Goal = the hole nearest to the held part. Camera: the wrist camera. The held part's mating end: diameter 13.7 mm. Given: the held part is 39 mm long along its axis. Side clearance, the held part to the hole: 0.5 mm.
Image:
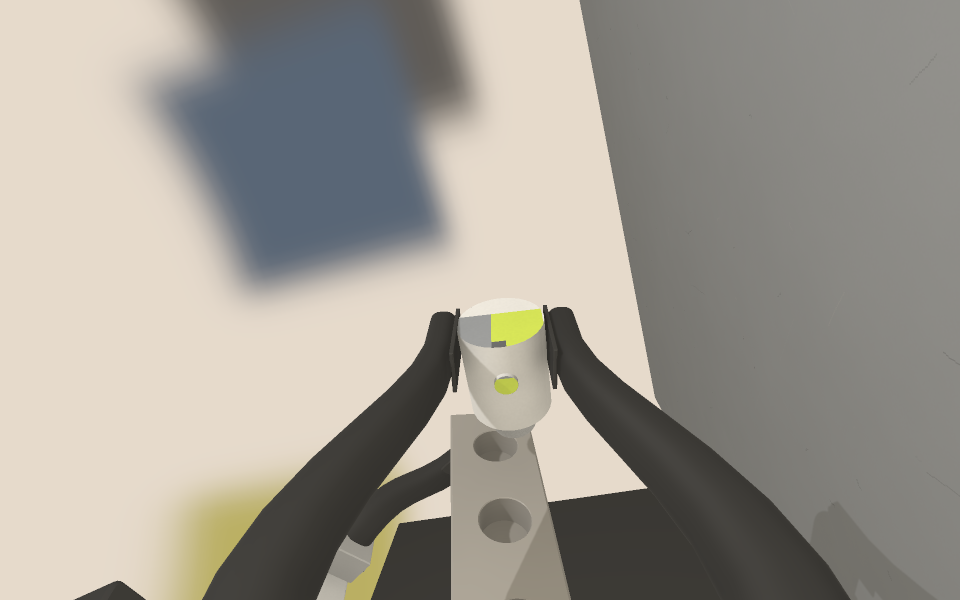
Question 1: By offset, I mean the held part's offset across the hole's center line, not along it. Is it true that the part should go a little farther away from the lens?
Yes
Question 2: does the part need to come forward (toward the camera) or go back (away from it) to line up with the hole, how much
back, 2.7 mm
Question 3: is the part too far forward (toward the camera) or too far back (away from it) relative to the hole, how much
too far forward, 2.7 mm
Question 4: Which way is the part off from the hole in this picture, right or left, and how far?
Right, 6.2 mm
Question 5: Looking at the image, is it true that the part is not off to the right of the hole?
No
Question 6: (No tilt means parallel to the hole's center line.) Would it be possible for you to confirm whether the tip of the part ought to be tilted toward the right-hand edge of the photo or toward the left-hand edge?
It ought to be tilted toward the left-hand edge.
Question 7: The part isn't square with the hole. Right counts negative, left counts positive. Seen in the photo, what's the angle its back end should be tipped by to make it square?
-7°
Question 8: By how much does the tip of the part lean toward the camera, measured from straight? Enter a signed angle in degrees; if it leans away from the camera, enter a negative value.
-7°
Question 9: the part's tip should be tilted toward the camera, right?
yes
